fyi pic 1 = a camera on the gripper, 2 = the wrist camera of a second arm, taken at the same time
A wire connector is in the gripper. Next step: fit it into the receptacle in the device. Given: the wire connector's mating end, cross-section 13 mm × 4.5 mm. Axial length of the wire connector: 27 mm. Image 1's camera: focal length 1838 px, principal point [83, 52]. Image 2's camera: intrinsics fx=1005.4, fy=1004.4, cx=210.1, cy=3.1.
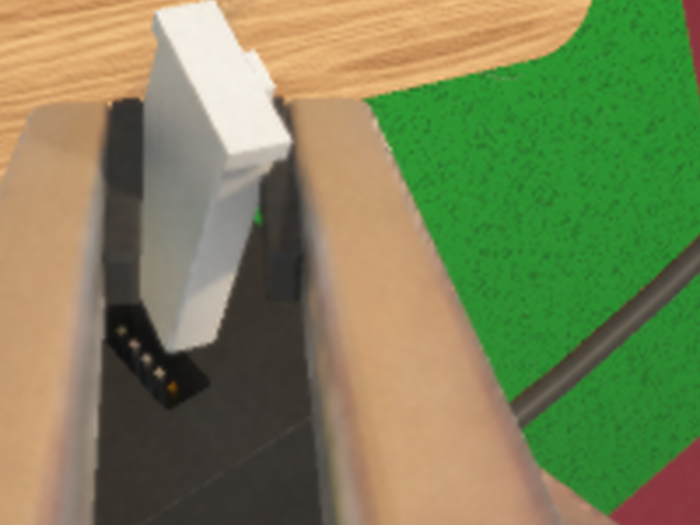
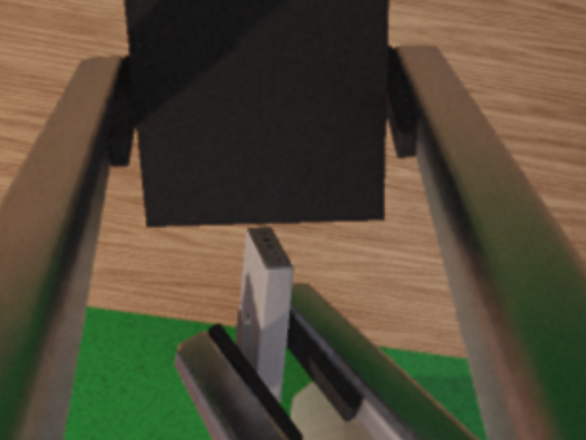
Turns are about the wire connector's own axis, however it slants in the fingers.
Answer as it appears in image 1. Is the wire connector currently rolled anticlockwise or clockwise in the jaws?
anticlockwise
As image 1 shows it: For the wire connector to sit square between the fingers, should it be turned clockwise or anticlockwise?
clockwise
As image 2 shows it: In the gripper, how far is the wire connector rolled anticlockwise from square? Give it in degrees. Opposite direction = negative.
-22
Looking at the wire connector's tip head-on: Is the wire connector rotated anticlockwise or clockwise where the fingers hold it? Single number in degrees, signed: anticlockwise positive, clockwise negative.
-22
